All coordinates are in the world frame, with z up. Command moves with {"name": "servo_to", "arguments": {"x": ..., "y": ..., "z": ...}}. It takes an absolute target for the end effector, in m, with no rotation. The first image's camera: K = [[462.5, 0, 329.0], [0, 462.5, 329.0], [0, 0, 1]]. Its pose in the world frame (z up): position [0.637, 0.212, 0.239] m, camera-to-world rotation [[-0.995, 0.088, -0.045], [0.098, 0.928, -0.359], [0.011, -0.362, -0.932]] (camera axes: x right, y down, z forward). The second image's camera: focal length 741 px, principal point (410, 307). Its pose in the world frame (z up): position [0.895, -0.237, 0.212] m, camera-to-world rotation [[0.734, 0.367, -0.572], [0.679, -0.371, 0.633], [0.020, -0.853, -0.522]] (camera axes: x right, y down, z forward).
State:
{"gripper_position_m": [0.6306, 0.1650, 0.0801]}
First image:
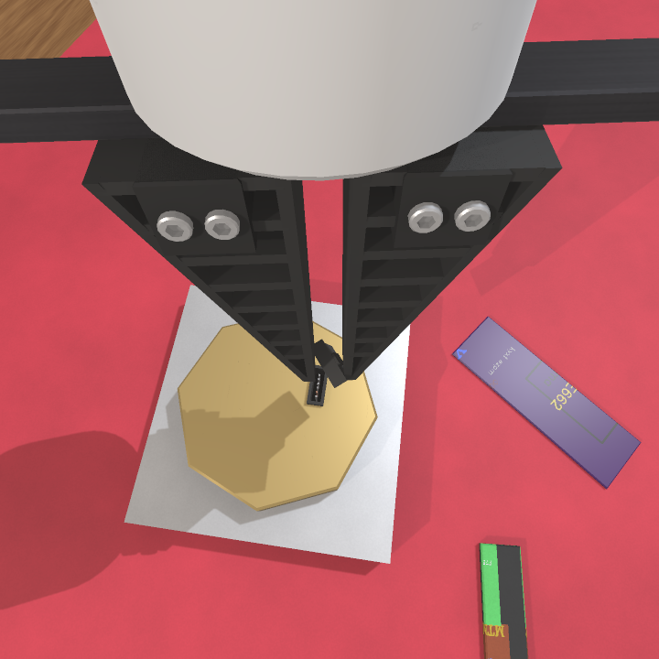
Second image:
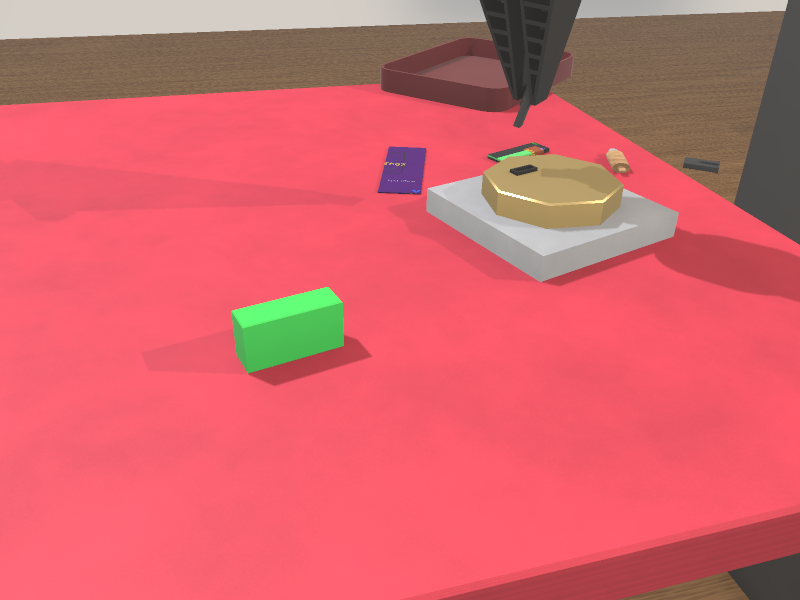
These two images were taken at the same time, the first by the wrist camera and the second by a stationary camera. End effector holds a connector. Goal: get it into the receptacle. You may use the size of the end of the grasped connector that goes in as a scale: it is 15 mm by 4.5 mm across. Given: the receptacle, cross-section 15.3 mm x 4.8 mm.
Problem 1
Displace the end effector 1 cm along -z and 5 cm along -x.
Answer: {"name": "servo_to", "arguments": {"x": 0.5806, "y": 0.1650, "z": 0.0701}}
